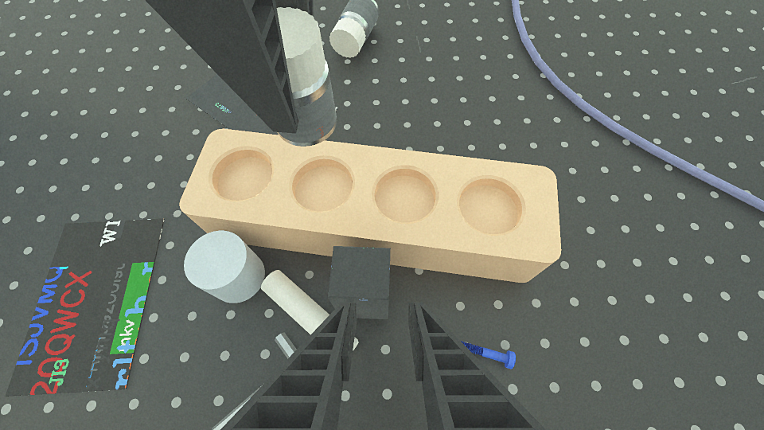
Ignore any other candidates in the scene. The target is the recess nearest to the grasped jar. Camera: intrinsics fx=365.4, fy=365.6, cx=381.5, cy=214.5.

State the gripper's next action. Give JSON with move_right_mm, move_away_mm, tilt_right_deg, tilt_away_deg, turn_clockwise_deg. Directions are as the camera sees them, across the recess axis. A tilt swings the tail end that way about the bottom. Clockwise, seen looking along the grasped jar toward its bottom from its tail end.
{"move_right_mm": -1.1, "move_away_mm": -1.0, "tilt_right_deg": 0, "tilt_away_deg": 0, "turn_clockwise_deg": 0}
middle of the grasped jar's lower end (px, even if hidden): (307, 124)
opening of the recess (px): (322, 182)
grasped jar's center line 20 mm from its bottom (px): (295, 85)
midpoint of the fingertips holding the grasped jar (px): (295, 94)
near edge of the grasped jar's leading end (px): (313, 144)
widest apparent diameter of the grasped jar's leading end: 50 px
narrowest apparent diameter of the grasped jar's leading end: 39 px
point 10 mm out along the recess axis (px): (318, 171)
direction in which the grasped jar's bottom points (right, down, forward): [0.00, 0.43, 0.90]
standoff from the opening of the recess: 41.1 mm
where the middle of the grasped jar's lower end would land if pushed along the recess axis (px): (323, 180)
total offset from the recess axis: 1.5 mm
